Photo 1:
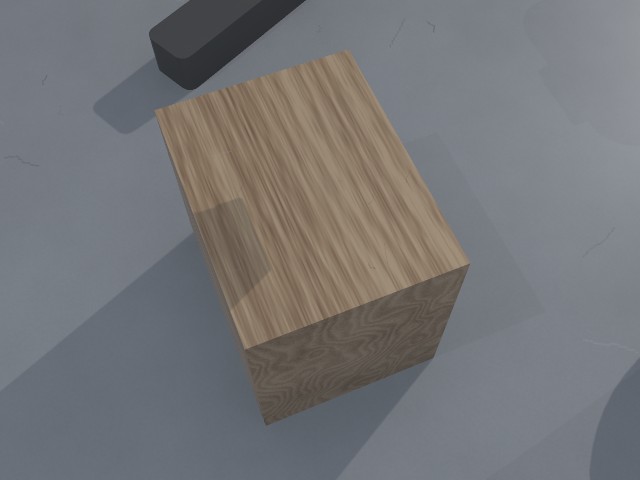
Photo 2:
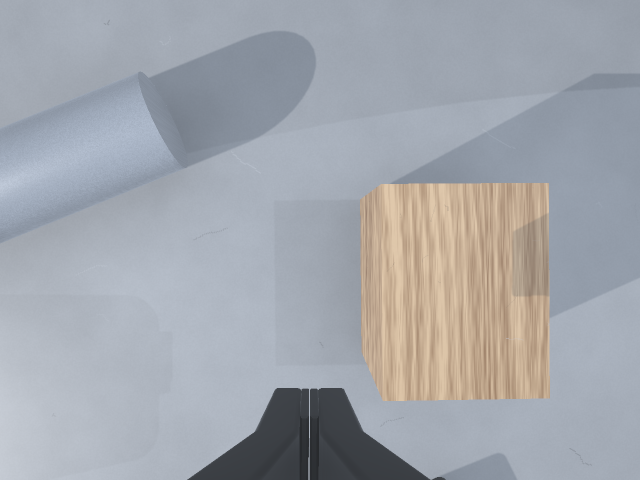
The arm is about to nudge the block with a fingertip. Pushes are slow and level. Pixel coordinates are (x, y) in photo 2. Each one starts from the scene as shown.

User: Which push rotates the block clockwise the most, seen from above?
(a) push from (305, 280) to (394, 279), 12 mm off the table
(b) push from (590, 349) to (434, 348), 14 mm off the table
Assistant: (b)

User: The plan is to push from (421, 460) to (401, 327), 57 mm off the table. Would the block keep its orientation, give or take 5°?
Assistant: No.

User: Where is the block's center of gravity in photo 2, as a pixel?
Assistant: (438, 281)

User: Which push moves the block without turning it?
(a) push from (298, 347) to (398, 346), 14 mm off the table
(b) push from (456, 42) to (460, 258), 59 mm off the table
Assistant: (b)

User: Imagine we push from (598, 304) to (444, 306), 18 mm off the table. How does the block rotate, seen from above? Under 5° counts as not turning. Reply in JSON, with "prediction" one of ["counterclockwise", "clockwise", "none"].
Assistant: {"prediction": "clockwise"}

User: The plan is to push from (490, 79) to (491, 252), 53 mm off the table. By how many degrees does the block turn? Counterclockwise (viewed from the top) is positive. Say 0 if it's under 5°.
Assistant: -9
